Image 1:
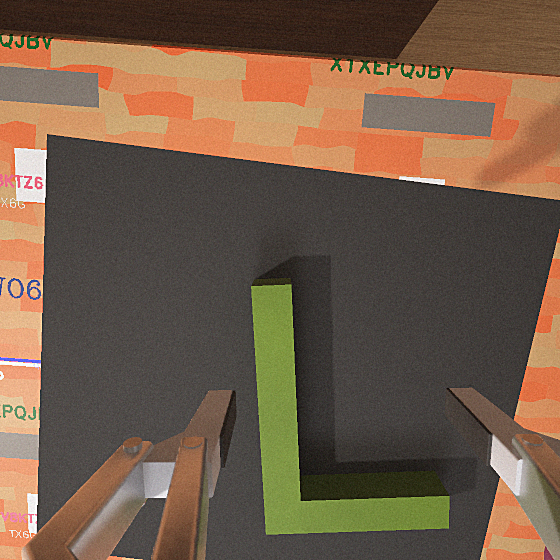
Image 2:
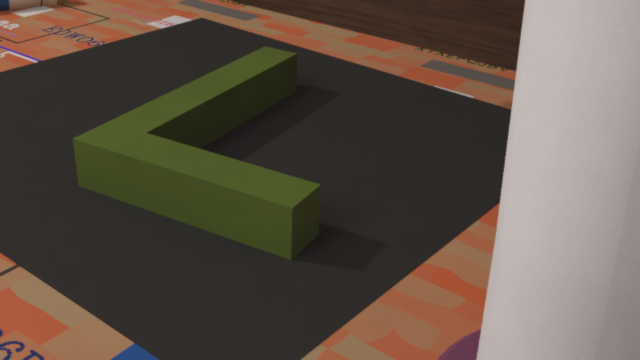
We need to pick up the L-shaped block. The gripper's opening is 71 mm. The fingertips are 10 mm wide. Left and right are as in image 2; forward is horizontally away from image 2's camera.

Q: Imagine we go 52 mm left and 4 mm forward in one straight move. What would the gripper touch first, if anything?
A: Nothing
